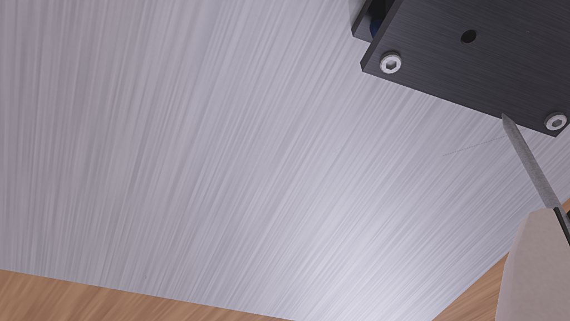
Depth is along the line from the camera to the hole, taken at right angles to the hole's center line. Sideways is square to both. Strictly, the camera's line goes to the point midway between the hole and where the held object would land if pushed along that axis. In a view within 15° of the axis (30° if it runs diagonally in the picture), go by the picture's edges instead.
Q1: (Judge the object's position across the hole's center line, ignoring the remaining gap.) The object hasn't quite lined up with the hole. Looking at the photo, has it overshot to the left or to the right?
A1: It has overshot to the left.
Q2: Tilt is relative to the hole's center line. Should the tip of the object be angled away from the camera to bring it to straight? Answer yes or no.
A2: yes
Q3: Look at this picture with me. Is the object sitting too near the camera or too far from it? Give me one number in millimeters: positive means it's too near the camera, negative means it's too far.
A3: -2.4 mm
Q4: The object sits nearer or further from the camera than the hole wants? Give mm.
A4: Further, 2.4 mm.
